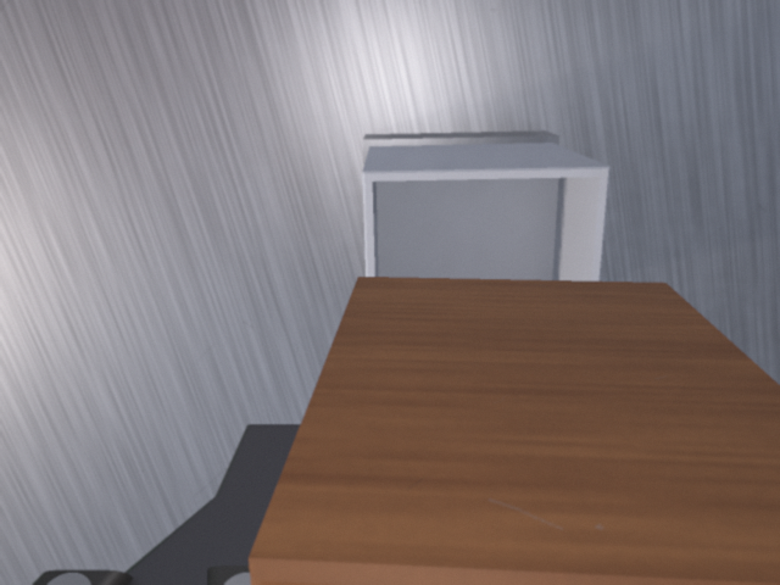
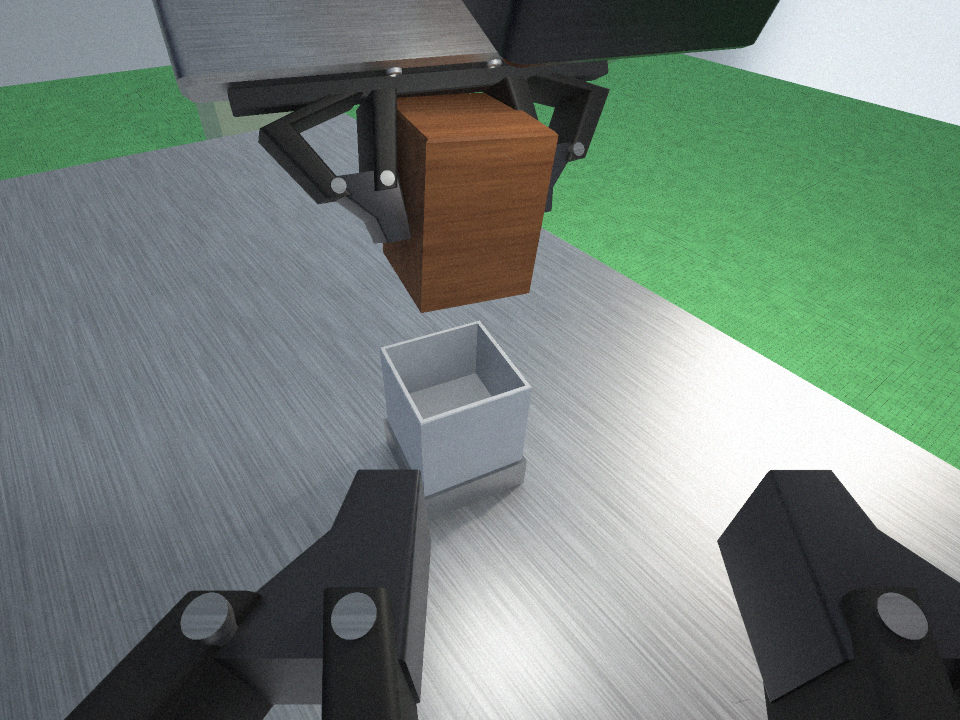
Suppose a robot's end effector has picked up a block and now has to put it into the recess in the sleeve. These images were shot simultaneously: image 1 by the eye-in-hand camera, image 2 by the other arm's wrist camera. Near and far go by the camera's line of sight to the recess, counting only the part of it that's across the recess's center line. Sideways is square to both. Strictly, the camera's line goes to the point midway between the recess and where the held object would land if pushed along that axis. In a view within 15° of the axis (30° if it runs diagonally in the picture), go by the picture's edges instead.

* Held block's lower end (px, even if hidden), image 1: x=500, y=412
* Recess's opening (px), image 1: x=483, y=287
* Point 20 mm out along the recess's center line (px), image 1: x=498, y=321
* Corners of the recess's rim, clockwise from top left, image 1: x=372, y=181, x=600, y=176, x=583, y=382, x=378, y=386
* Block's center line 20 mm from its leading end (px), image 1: x=516, y=491
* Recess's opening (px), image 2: x=453, y=366
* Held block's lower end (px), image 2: x=453, y=273
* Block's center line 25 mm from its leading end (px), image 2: x=458, y=213
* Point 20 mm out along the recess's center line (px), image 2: x=453, y=330
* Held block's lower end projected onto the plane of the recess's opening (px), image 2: x=453, y=356
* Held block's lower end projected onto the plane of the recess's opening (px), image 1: x=468, y=314

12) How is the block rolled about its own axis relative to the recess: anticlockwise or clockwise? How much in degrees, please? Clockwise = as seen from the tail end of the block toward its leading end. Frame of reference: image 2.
1 deg clockwise

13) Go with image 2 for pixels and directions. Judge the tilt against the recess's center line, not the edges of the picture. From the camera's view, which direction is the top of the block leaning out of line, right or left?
Right

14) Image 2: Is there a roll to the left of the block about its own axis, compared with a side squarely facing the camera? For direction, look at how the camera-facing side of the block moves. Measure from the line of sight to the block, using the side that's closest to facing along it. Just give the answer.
No

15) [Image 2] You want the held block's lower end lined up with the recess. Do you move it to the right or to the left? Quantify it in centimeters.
0.02 cm left

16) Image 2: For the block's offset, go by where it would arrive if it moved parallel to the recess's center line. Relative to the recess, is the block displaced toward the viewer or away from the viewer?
Away from the viewer

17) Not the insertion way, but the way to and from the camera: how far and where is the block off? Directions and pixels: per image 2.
6.7 mm too far from the camera

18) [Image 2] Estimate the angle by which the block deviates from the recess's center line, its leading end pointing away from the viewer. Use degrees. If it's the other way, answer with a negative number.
-1

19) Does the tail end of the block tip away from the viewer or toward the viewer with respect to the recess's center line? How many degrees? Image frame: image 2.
1 deg away
